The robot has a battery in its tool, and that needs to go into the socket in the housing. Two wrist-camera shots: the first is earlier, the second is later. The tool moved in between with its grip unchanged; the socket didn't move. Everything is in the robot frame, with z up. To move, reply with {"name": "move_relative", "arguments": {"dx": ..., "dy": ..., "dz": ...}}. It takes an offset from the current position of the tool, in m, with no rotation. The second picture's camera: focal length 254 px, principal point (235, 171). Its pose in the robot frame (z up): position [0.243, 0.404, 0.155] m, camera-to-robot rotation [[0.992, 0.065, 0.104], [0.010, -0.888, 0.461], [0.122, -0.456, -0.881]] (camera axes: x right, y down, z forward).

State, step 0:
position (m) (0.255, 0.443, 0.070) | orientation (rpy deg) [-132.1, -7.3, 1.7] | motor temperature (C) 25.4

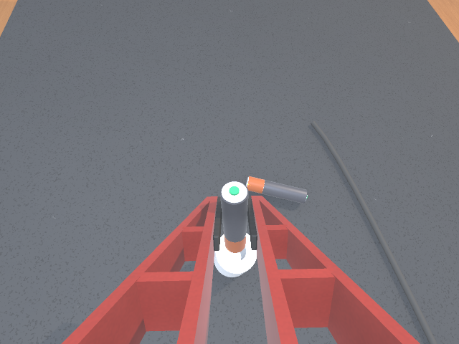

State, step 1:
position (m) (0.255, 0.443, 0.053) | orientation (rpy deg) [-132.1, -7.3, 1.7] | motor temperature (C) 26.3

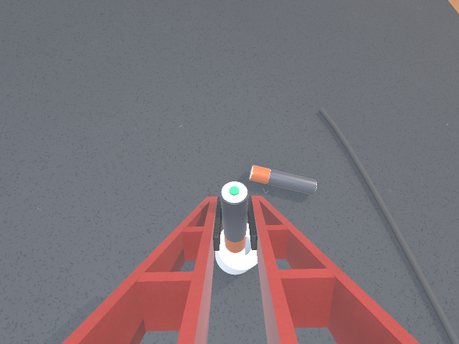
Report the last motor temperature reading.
26.3 C
